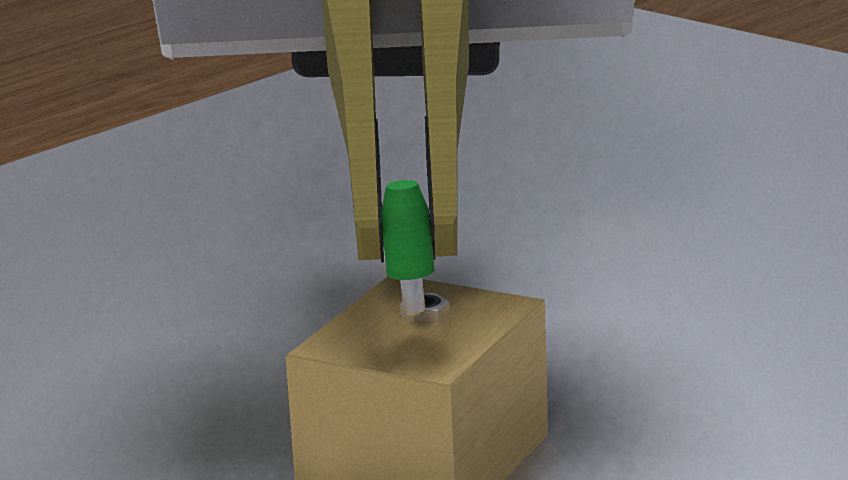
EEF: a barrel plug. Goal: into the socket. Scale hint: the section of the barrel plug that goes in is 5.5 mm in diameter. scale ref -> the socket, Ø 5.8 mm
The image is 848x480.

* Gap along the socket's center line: 2.4 mm
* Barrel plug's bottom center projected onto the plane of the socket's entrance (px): (415, 321)
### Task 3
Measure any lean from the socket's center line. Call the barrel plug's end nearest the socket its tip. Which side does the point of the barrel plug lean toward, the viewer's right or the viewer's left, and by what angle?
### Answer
The viewer's right, 3°
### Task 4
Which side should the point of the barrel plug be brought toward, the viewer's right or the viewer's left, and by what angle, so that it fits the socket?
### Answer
The viewer's left, 3°
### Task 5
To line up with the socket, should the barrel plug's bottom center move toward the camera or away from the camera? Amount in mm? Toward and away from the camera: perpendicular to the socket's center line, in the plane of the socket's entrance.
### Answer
Away, 12.3 mm
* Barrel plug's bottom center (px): (414, 312)
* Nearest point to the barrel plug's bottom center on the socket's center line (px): (424, 292)
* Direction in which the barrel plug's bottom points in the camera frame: [0.09, 0.95, 0.31]
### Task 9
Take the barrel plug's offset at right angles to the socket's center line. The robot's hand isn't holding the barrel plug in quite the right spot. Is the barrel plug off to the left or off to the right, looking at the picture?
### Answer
It's off to the left.
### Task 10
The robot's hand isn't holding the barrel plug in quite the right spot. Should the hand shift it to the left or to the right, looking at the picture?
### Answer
It should shift it to the right.
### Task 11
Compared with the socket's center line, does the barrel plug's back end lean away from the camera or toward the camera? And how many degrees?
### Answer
Away, 4°
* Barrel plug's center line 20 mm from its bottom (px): (407, 237)
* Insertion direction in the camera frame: [0.04, 0.92, 0.38]
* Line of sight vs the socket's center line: 66°
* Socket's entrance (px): (424, 301)
